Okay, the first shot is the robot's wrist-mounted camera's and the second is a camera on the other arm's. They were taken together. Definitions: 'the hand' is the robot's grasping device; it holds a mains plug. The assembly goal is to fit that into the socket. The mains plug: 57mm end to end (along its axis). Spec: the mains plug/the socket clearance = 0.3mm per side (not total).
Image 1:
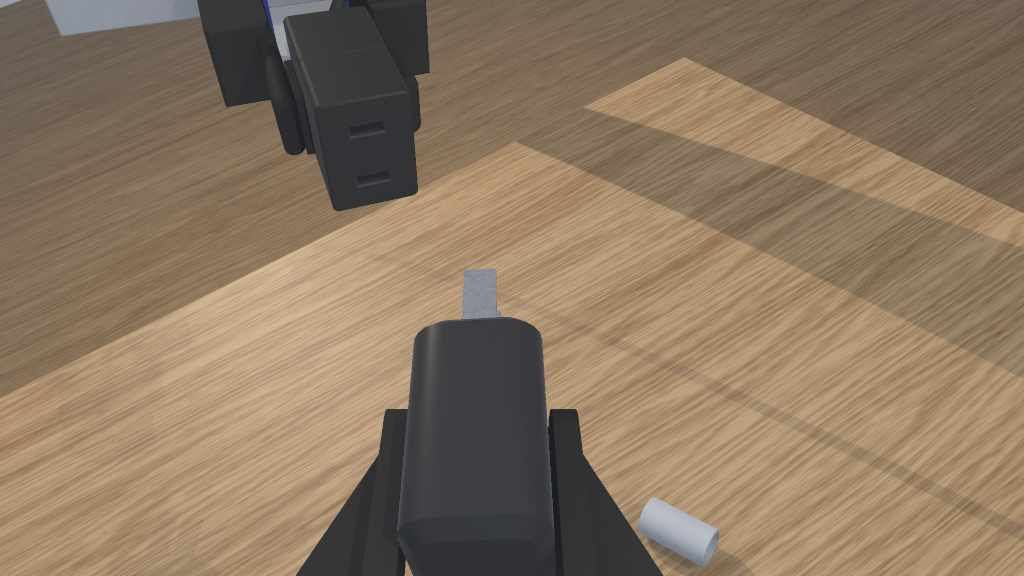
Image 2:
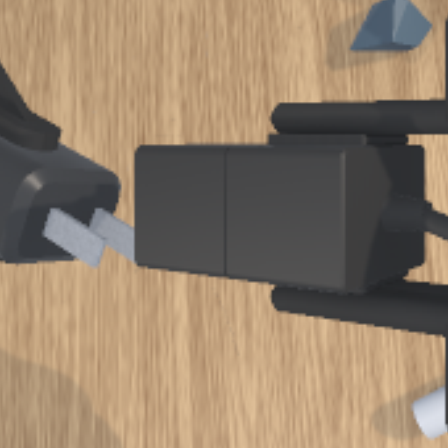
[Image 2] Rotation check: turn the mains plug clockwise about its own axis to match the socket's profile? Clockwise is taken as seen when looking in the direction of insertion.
yes

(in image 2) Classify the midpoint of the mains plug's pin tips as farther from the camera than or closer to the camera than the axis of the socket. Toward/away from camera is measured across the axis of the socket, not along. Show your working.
Image 2: tip at (123, 252), socket at (190, 200)
Image 1: tip at (483, 292), socket at (370, 155)
Let g be the gap along the axis, d the offset away from image 2's camera, and s the offset downward in image 2
s ≈ 11.1 mm
In image 2 it looks 13.2 mm out along the axis: 0.75 g - 0.66 d + 0.04 s = 13.2
In image 1 it looks 33.2 mm out along the axis: 0.61 g + 0.79 d + 0.03 s = 33.2
Solving: g = 31.9 mm, d = 17.0 mm
So: farther

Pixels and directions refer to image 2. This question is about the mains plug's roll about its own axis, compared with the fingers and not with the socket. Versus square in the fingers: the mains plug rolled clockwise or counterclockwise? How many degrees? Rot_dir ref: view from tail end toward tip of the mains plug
counterclockwise, 6°

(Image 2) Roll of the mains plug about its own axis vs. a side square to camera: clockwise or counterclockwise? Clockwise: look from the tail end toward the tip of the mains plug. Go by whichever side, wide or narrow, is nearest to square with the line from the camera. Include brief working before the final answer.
Across its tip, its midline runs from (118, 266) to (128, 239)
Square to the camera, that would run from (114, 265) to (132, 240)
So it's rolled about 24° clockwise
So: clockwise
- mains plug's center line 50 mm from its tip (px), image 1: (481, 529)
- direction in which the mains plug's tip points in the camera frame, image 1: [-0.02, -0.74, 0.68]
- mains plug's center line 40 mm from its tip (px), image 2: (11, 182)
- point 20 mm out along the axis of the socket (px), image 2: (109, 194)
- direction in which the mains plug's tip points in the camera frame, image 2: [0.80, 0.34, -0.50]
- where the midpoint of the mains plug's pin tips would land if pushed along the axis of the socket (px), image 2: (243, 267)
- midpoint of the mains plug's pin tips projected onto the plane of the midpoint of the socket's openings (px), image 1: (436, 195)
